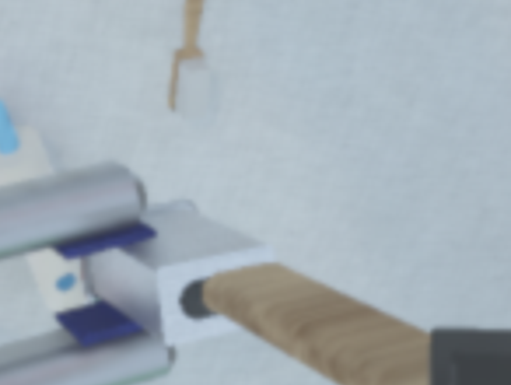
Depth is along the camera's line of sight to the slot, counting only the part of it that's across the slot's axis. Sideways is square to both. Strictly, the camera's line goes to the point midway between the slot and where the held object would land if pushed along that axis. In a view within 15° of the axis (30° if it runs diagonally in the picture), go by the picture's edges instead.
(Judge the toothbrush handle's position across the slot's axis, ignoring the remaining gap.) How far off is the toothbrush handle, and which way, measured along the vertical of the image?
2.6 mm toward the top

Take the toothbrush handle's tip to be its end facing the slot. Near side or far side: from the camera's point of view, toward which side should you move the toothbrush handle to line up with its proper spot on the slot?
Far side
